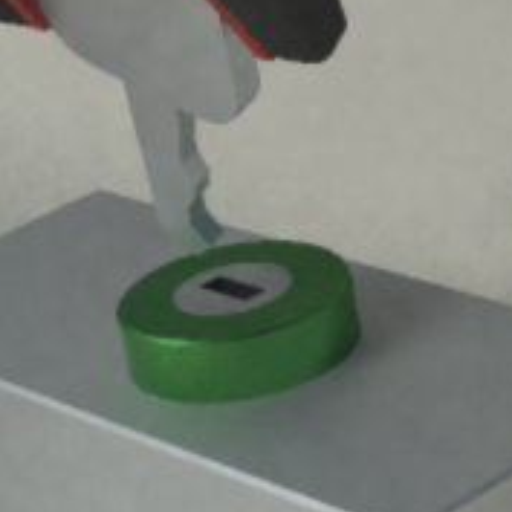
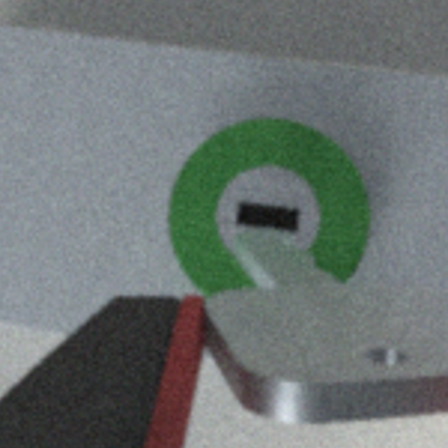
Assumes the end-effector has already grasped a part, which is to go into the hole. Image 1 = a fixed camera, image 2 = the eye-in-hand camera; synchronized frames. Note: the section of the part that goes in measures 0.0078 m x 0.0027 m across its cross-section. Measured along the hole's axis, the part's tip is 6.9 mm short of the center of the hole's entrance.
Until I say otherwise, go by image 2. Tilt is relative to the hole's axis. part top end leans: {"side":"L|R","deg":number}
{"side":"R","deg":18}
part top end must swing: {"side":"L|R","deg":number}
{"side":"L","deg":18}
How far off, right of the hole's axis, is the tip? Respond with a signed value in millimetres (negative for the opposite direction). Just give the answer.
-0.6
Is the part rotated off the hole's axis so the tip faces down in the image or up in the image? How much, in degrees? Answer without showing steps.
19° up
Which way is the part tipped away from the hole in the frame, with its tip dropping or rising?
rising
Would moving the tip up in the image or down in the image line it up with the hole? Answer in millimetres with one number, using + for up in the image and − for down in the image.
3.4
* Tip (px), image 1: (197, 244)
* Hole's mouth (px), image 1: (232, 288)
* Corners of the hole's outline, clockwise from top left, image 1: (198, 287), (220, 275), (267, 290), (245, 301)
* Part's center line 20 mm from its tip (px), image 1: (168, 123)
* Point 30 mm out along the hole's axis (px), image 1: (183, 39)
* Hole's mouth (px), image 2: (267, 216)
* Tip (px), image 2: (259, 238)
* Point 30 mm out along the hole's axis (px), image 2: (246, 191)
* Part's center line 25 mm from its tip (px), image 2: (313, 298)
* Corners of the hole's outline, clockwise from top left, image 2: (238, 200), (300, 208), (297, 233), (235, 225)
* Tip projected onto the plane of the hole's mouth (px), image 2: (263, 242)
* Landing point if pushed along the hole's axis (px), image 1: (209, 300)
